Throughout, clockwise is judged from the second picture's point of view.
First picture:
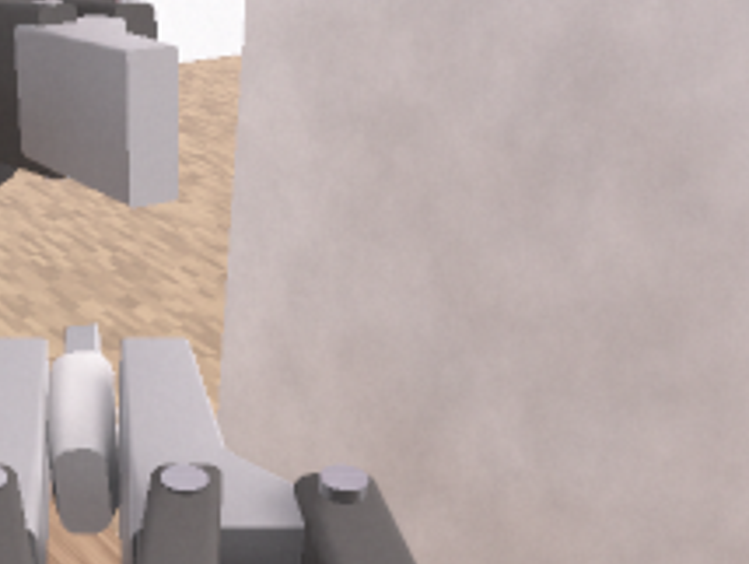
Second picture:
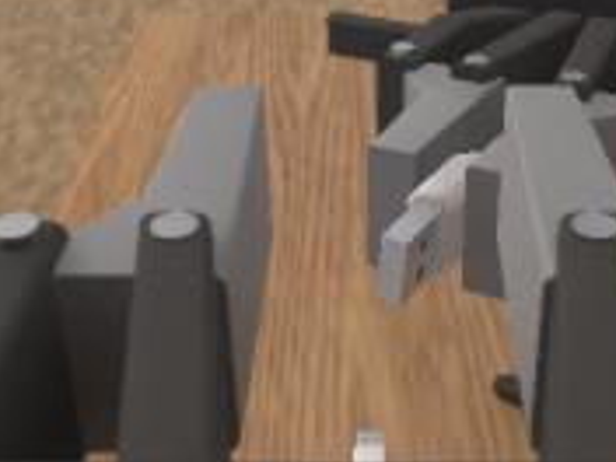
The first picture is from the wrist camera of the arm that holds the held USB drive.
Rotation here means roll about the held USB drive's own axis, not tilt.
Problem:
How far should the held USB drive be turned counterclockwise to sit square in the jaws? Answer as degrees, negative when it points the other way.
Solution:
5.7
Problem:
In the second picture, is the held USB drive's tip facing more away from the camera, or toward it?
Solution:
toward
